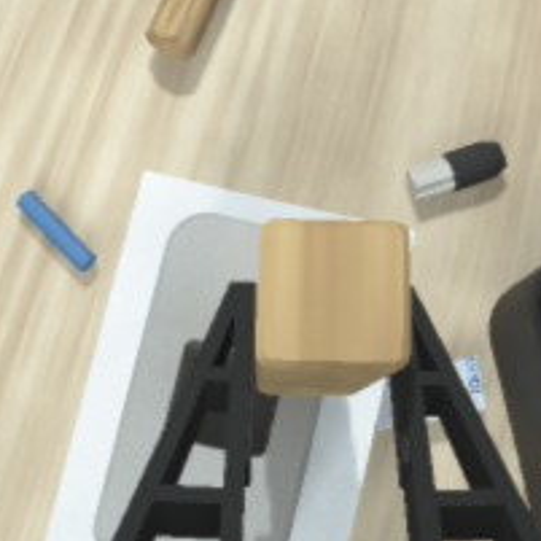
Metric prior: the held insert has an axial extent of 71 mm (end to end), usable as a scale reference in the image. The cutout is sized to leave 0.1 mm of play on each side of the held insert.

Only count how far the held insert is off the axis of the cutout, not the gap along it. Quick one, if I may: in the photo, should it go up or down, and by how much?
Down, 11.0 mm
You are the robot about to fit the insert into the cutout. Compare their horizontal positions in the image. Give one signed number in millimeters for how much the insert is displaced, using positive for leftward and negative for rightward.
-17.0 mm
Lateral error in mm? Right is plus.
17.0 mm
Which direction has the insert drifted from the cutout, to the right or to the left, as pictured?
It has drifted to the right.
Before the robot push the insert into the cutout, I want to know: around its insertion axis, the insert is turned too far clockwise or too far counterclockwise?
Too far counterclockwise
